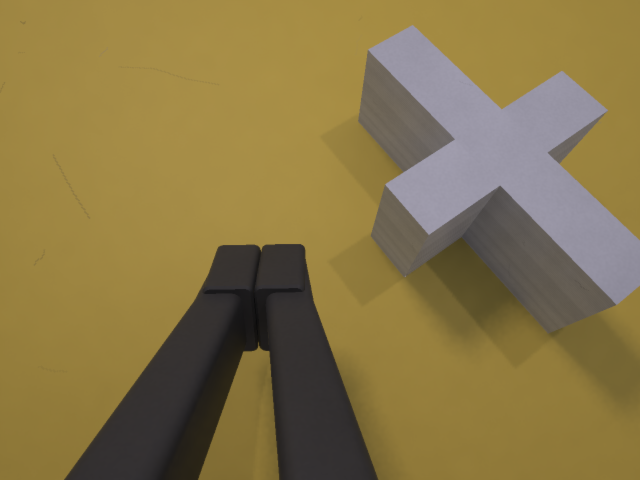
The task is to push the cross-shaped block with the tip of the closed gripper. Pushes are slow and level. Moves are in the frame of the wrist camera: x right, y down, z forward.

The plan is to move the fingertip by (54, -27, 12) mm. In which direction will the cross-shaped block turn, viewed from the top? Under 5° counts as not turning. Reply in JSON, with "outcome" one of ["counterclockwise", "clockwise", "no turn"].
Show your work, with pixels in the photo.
The push goes from (263, 274) to (471, 169).
In the photo, it goes mostly right.
The center of mass is at (479, 178). Projected to the push's height, it's at (491, 159).
The push's line passes through the center of mass.
Pushing right, through the center of mass, slides it with almost no turn.
Answer: {"outcome": "no turn"}

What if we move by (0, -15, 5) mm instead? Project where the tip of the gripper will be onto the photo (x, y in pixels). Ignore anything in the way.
(265, 212)
